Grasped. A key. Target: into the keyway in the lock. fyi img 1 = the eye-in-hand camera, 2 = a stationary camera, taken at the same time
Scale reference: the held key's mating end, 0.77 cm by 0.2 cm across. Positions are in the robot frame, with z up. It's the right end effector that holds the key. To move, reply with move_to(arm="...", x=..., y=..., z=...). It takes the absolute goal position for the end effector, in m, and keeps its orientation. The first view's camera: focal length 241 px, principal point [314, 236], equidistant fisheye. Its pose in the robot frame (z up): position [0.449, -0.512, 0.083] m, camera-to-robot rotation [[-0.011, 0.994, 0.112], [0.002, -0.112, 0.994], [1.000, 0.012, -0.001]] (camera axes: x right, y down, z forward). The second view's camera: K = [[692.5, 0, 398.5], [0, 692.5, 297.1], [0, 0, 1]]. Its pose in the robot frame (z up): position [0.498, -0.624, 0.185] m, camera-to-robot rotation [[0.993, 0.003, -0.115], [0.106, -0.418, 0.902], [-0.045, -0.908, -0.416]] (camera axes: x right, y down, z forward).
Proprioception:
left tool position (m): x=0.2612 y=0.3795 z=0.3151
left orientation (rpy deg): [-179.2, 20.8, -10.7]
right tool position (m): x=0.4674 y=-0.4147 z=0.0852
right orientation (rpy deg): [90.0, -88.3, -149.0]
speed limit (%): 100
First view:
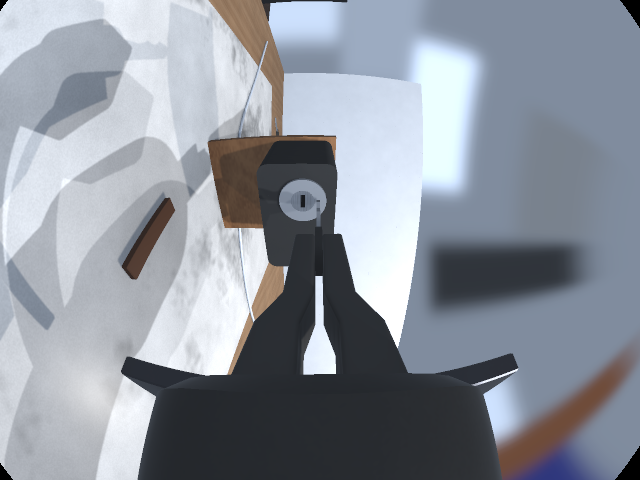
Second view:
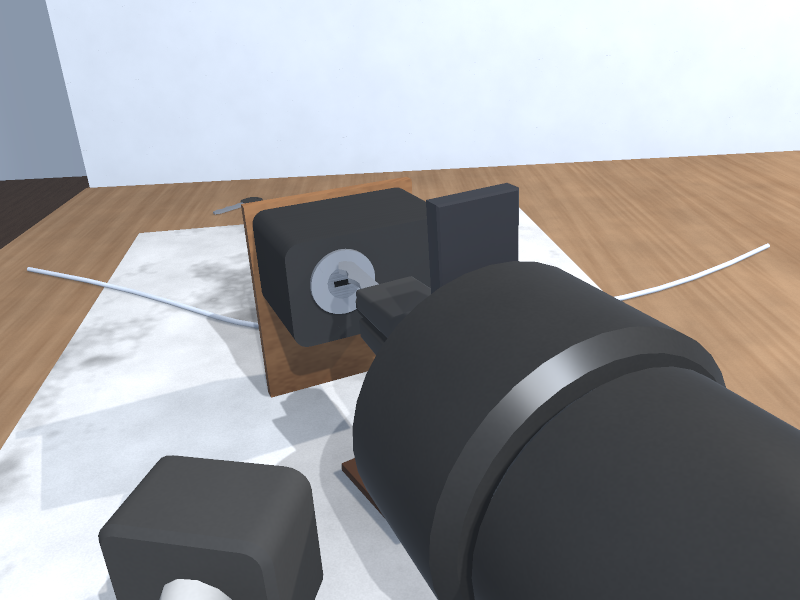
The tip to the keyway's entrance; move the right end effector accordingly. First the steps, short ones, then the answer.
Now at x=0.4674 y=-0.4147 z=0.0852
Move by x=-0.0002 y=0.0022 z=-0.0089
x: 0.4674 - 0.0002 = 0.4672
y: -0.4147 + 0.0022 = -0.4125
z: 0.0852 - 0.0089 = 0.0763
Final answer: move_to(arm="right", x=0.4672, y=-0.4125, z=0.0763)
